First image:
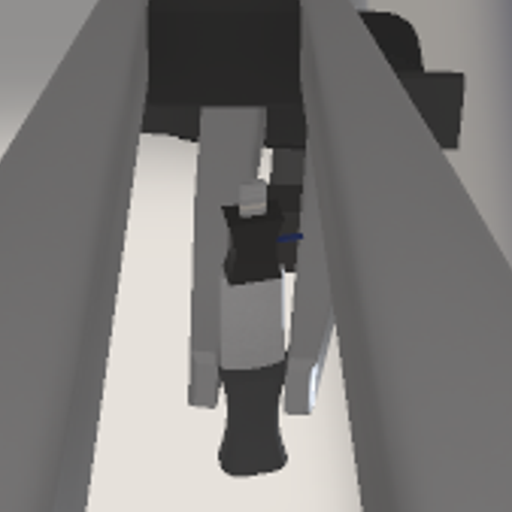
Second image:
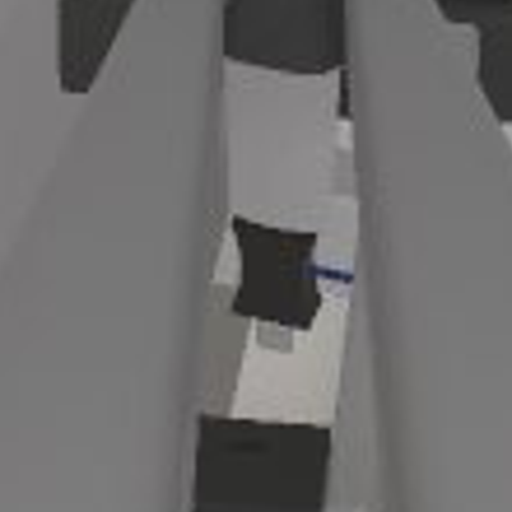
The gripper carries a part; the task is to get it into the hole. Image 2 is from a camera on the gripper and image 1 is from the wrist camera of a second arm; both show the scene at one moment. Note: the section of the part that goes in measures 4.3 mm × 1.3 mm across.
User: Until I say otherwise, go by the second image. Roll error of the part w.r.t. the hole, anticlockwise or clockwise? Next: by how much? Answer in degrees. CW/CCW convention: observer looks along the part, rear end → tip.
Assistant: Can't tell exactly from this view: probably between 20.0° clockwise and 28.0° anticlockwise. I'd look again from closer, or from another side.

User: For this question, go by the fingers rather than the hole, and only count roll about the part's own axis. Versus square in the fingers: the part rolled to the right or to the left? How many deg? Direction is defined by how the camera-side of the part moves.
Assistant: Hard to tell from this view: probably between 52.0° left and 5.0° left. A closer look or another angle would help.

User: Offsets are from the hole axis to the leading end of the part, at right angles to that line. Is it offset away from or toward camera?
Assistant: Toward

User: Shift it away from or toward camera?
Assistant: Away

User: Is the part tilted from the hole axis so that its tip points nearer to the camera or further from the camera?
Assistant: further

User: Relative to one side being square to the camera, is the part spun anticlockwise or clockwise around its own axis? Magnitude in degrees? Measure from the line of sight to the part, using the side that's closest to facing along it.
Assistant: Hard to tell from this view: probably between 23.0° clockwise and 24.0° anticlockwise. A closer look or another angle would help.
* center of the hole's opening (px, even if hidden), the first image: (232, 92)
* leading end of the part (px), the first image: (252, 181)
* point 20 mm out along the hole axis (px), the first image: (231, 201)
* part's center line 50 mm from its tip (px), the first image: (252, 380)
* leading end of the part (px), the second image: (274, 347)
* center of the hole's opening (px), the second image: (245, 444)
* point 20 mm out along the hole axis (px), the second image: (247, 318)
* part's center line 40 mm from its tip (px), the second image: (283, 75)
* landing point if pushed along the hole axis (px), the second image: (271, 454)
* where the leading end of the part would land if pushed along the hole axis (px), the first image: (253, 88)

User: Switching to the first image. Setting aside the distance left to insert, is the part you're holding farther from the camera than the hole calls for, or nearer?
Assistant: Farther
